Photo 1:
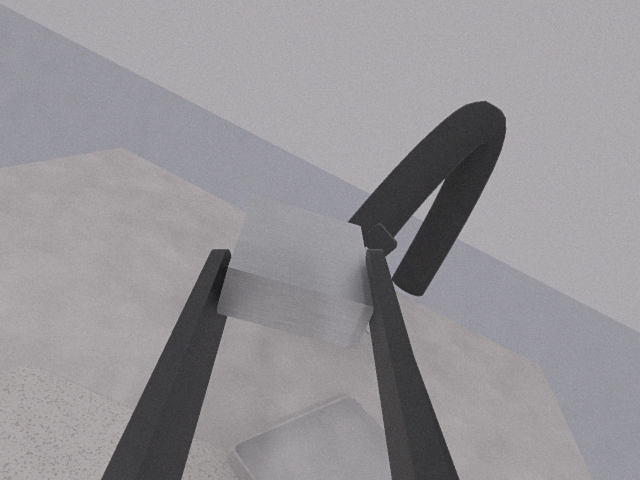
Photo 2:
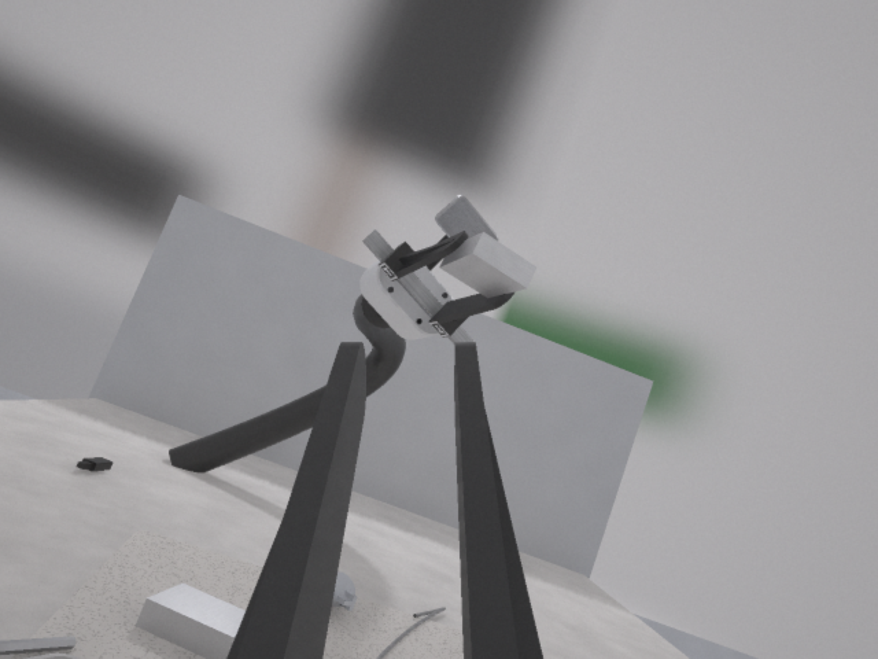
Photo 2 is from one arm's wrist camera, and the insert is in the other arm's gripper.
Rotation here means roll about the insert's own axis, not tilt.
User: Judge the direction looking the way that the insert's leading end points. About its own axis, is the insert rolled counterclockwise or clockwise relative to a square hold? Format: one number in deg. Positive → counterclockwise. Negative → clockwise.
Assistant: -18
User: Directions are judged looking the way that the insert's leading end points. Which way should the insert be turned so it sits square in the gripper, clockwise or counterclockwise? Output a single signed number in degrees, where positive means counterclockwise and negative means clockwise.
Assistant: 18
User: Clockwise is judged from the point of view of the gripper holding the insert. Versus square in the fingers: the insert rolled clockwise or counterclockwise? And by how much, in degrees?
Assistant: 18 degrees clockwise
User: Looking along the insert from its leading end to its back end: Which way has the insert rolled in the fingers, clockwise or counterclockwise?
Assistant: Counterclockwise
